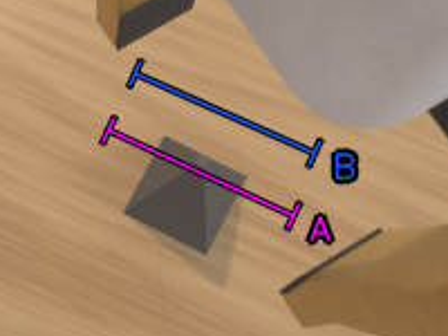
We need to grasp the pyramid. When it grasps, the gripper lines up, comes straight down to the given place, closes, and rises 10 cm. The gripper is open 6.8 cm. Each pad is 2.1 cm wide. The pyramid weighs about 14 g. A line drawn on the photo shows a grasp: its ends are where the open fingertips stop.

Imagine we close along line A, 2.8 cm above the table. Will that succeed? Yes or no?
Yes
